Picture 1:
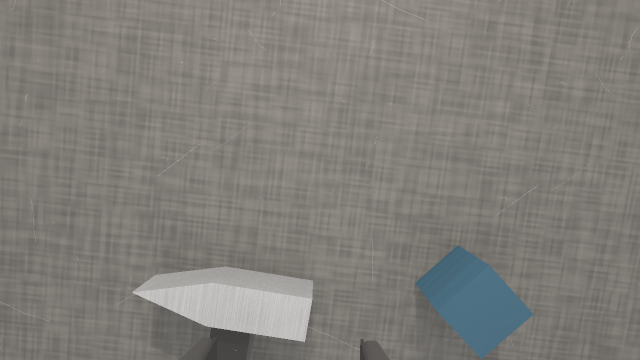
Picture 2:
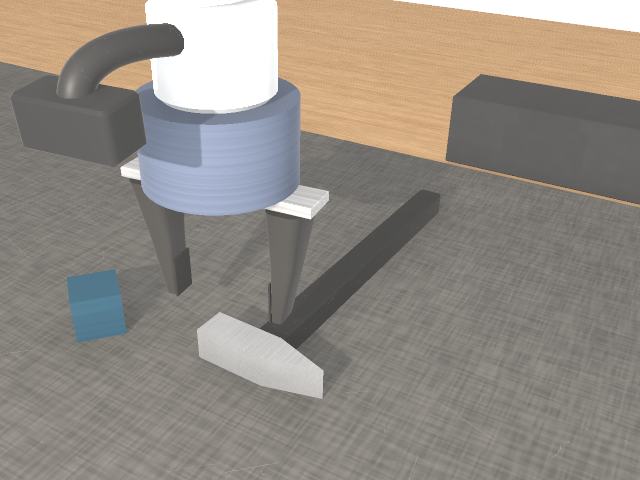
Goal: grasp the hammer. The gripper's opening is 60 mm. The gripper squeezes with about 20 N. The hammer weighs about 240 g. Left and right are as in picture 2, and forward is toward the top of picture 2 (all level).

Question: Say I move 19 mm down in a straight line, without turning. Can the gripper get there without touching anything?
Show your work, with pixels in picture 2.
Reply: Path of the gripper's tip: (229, 302) to (230, 328)
Height above the table: 29 mm to 9 mm
After 9 mm, a finger hits the hammer at (269, 335).
Answer: No
